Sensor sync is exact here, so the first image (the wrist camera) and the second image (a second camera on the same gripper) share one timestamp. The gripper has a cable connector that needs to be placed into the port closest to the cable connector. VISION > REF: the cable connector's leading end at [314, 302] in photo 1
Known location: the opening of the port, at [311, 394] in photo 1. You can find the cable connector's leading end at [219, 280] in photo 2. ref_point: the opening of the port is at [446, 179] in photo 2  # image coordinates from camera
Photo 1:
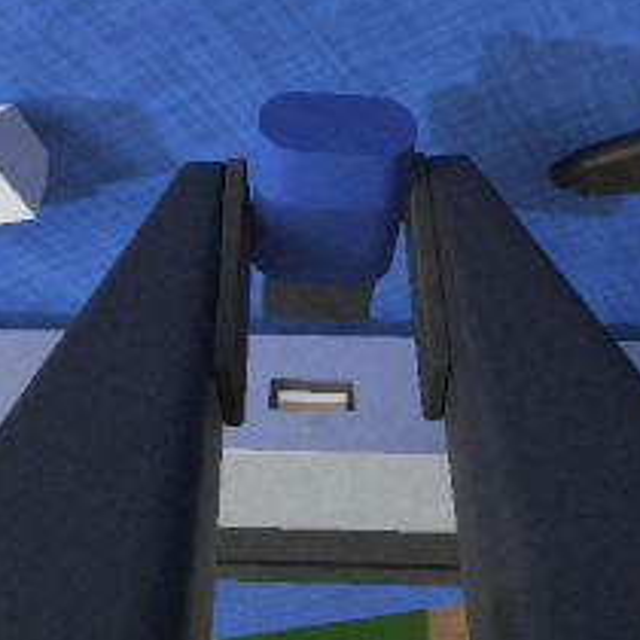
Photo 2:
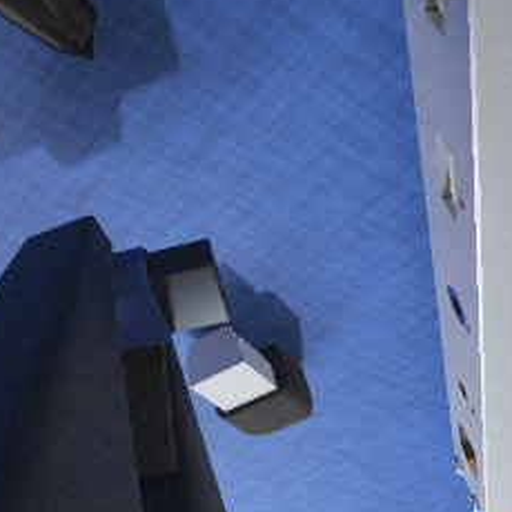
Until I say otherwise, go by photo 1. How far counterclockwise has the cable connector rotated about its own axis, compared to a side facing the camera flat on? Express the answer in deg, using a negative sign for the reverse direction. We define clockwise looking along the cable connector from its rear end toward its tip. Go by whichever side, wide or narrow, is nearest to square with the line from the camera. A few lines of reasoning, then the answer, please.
Across its tip, its midline runs from [261, 300] to [367, 304]
Square to the camera, that would run from [262, 295] to [367, 309]
So it's rolled about 7° counterclockwise
Answer: 7
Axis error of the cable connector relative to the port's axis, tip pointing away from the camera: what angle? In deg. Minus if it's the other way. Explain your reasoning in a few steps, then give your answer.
If it were straight, the cable connector would be seen about 34° from end-on
It's seen about 38° from end-on
Its rear end leans 38 - 34 = 4° away from the camera, so its tip points toward the camera
Answer: -4
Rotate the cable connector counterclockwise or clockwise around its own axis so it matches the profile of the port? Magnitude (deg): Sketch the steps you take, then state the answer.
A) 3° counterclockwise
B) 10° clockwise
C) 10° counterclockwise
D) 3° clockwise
Across its tip, its midline runs from [261, 300] to [367, 304]
Matched to the port, that would run from [262, 298] to [367, 306]
So it's rolled about 3° counterclockwise
Answer: D
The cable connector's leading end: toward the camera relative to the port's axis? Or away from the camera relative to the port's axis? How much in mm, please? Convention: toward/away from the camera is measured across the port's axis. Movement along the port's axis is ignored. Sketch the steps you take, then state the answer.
Photo 1: tip at [314, 302], port at [311, 394]
Photo 2: tip at [219, 280], port at [446, 179]
Let g be the gap along the axis, d the offset away from photo 1's camera, and s the offset to the right in photo 1
s ≈ 1.4 mm
In photo 1 it looks 12.5 mm out along the axis: 0.48 g + 0.88 d - 0.01 s = 12.5
In photo 2 it looks 35.2 mm out along the axis: 0.98 g + 0.16 d - 0.14 s = 35.2
Solving: g = 37.1 mm, d = -6.0 mm
Answer: Toward, 6.0 mm
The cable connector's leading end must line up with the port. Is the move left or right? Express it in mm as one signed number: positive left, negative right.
1.4
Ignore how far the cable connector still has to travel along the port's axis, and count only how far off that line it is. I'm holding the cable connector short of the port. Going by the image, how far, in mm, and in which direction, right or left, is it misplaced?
1.4 mm, right
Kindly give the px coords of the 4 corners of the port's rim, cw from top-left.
[270, 377], [355, 379], [354, 412], [267, 410]
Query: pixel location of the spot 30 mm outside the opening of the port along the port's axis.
[305, 297]
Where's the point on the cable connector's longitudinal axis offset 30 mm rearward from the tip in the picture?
[335, 143]
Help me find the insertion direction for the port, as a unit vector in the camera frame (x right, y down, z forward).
[0.01, 0.64, 0.77]
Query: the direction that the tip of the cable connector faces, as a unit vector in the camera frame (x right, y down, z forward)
[-0.10, 0.68, 0.73]
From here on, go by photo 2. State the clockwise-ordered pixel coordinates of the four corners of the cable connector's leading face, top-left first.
[208, 236], [226, 295], [230, 322], [212, 263]
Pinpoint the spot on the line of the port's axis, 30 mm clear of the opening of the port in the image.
[257, 247]
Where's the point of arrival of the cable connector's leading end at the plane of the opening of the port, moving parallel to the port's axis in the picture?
[461, 195]
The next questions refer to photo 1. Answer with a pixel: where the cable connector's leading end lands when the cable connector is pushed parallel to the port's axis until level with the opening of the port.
[321, 424]
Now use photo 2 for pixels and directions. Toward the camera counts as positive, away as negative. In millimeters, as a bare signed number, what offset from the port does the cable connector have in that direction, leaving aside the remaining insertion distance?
5.2
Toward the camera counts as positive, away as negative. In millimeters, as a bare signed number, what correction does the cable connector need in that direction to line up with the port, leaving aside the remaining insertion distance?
-5.2
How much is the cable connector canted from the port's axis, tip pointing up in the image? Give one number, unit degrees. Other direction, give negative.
-7
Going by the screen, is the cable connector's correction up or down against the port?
The correction is up on the screen.
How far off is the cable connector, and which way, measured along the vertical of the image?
3.0 mm toward the bottom
